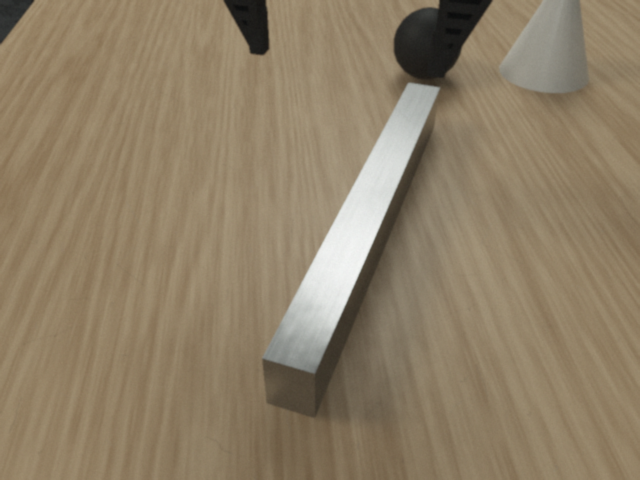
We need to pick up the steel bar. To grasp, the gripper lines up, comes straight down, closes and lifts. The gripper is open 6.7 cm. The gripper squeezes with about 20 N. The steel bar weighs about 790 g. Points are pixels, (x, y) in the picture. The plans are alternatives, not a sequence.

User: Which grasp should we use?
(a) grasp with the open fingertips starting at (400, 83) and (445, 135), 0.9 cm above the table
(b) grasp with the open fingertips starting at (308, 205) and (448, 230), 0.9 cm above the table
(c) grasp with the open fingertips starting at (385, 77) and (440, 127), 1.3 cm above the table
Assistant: (b)

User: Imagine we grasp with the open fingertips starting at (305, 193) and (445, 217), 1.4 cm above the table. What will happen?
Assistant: It's held firmly, and lifts cleanly.

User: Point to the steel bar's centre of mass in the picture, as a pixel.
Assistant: (373, 208)

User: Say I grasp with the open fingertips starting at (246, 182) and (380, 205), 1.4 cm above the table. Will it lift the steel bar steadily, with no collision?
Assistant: No.

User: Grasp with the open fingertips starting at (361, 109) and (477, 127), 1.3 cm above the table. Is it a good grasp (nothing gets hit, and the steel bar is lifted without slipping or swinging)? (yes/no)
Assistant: no
